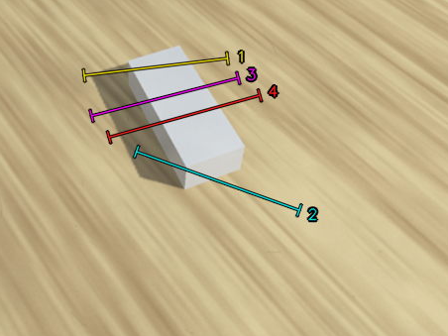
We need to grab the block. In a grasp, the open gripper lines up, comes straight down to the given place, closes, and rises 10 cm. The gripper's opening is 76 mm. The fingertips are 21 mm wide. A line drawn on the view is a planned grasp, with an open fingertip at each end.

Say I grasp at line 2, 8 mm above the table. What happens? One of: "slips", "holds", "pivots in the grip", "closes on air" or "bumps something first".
slips
